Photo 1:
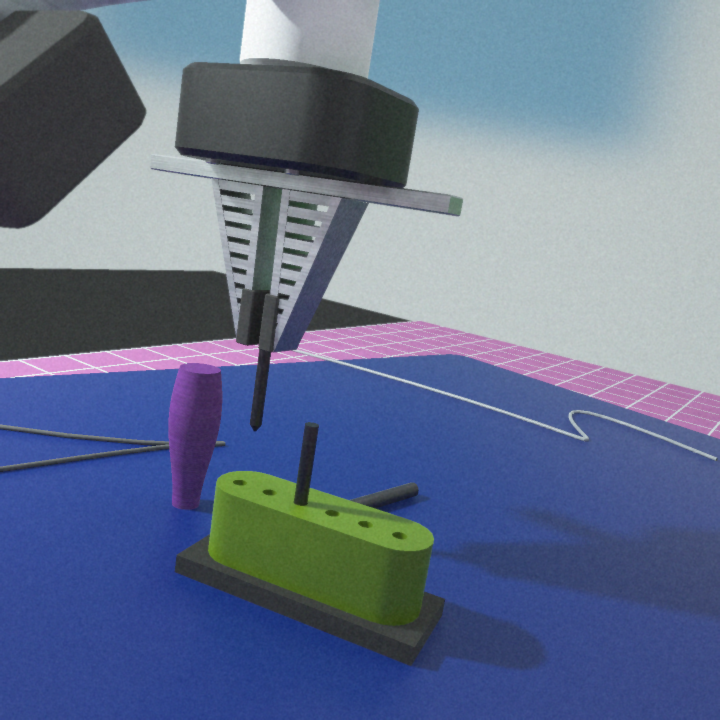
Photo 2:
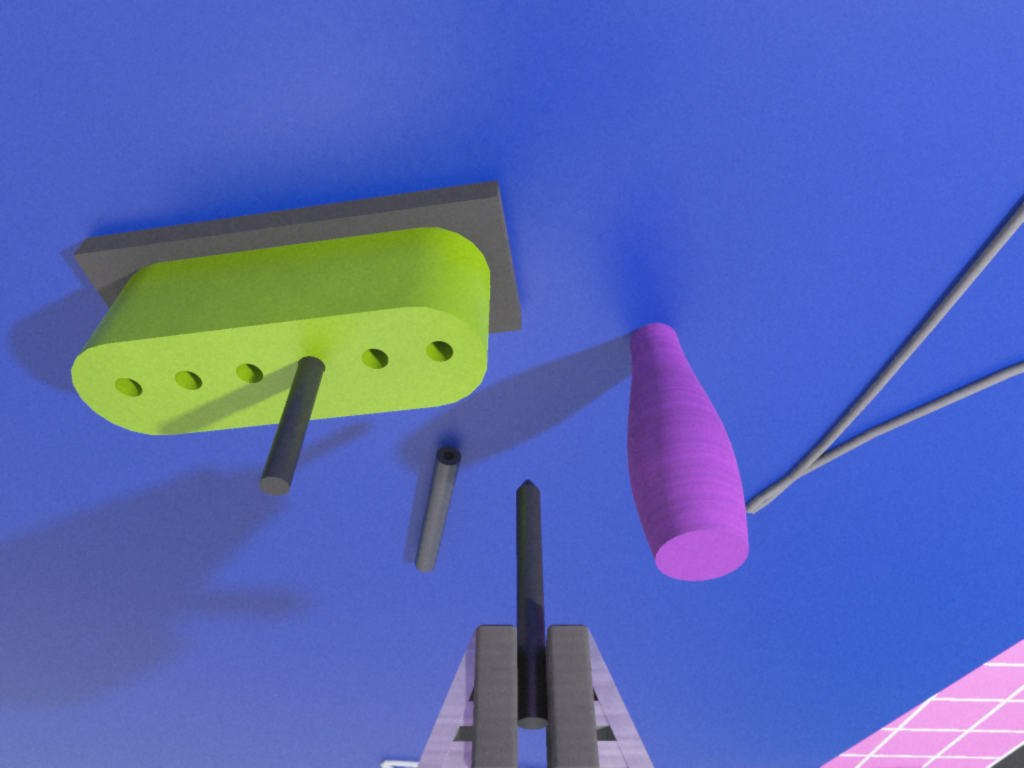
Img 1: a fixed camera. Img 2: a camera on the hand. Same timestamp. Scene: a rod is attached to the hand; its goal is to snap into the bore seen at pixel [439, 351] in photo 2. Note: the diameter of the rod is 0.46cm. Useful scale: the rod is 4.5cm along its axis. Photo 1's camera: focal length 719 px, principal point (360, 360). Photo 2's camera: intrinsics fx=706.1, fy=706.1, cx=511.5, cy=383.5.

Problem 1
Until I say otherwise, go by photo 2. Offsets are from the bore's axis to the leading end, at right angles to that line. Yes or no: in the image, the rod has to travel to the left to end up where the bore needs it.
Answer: Yes

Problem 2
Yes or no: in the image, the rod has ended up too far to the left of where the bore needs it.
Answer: No

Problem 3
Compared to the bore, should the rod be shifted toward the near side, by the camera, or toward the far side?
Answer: Toward the near side, 24.3 mm.

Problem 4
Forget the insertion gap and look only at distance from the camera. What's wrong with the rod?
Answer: Too far from the camera.

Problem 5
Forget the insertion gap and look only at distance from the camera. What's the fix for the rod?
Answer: Move it toward the camera.
